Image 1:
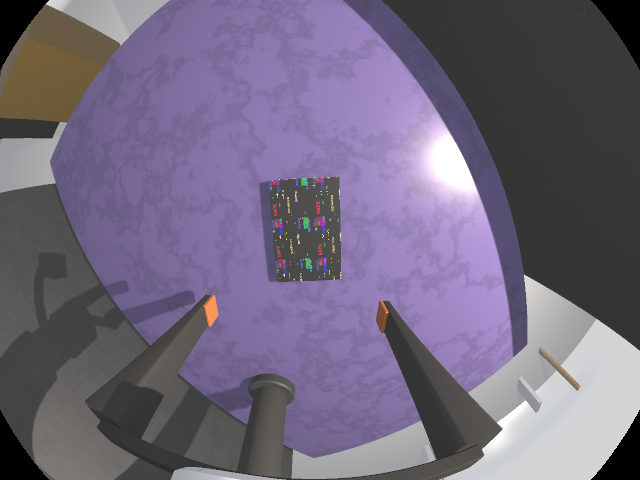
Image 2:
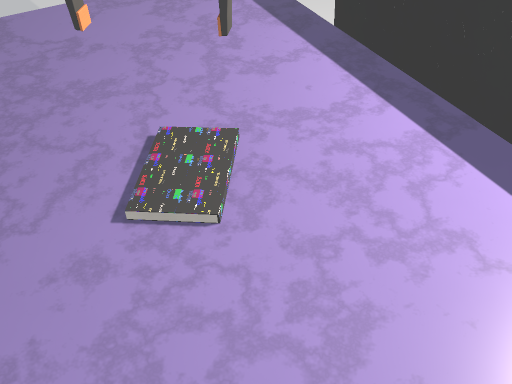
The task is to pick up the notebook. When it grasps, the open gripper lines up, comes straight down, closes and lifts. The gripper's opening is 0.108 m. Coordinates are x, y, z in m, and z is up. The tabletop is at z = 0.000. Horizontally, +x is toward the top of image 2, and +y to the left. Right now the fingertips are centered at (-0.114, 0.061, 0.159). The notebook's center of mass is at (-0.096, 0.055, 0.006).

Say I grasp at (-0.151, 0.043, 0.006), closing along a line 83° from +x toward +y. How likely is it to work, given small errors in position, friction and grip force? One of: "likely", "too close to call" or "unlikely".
unlikely
